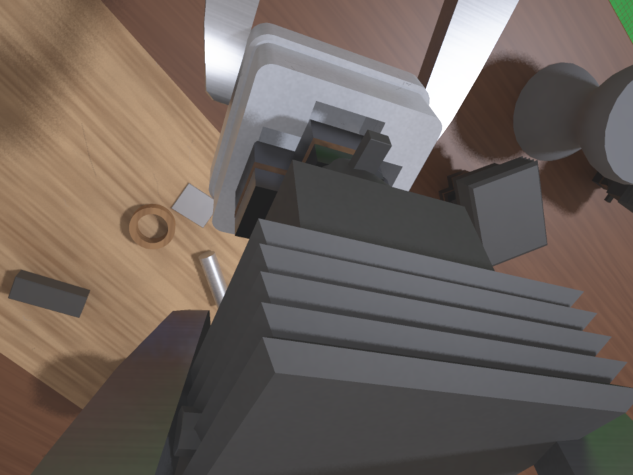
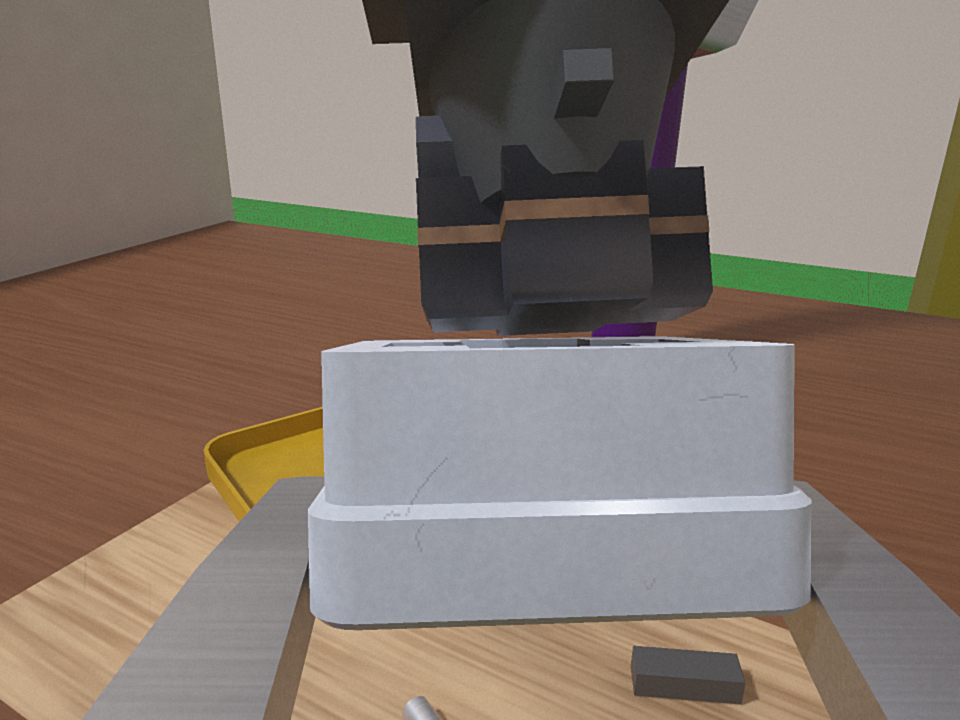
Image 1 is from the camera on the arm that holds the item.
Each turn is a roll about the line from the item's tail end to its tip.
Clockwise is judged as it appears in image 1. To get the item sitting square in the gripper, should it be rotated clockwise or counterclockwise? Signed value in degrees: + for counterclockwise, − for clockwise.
+21

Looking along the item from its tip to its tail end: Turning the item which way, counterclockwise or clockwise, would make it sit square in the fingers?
clockwise

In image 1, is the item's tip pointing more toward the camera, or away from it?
away
